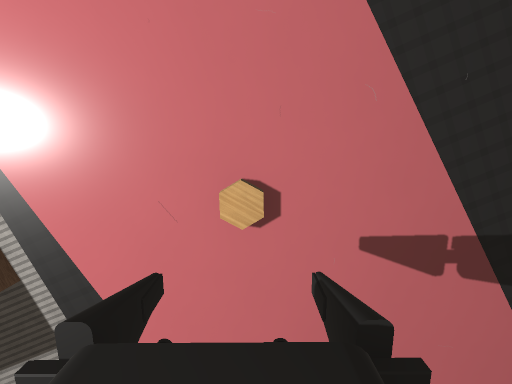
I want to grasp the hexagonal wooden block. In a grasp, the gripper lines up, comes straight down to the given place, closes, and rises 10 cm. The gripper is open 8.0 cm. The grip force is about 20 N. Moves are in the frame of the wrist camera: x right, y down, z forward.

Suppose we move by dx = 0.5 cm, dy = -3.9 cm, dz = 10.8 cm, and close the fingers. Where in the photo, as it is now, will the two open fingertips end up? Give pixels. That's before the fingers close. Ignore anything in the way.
[208, 202] and [291, 201]

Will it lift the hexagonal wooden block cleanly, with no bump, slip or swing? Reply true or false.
true

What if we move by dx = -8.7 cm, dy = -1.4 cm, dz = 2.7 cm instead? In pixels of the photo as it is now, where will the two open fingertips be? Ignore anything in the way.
[43, 246] and [167, 245]

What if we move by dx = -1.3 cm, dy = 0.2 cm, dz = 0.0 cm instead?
[138, 287] and [286, 286]

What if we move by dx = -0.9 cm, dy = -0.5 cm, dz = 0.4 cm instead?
[149, 271] and [293, 270]

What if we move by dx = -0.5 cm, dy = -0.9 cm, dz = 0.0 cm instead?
[154, 267] and [302, 266]
